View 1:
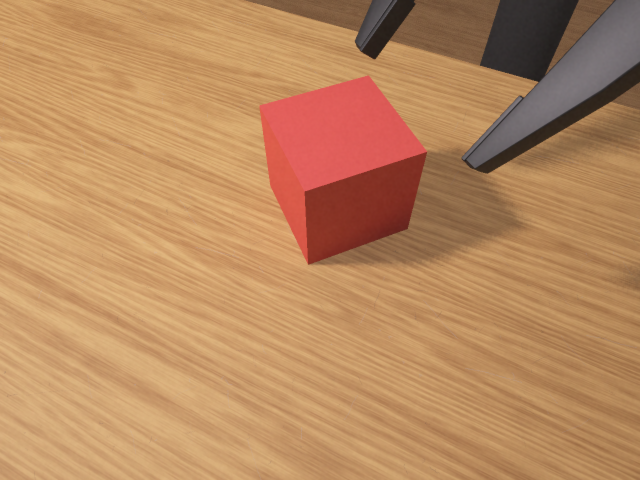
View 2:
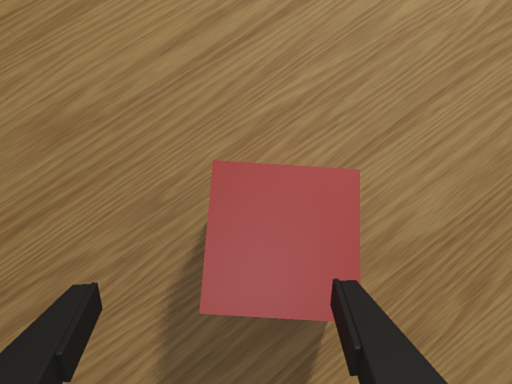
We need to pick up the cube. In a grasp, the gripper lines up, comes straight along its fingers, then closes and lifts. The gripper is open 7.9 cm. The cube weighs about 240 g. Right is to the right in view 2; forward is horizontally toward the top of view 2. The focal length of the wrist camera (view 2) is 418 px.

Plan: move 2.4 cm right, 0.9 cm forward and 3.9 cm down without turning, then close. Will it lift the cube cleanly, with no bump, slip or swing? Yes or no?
Yes

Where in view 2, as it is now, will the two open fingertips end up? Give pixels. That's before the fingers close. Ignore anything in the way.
(187, 274) and (366, 272)
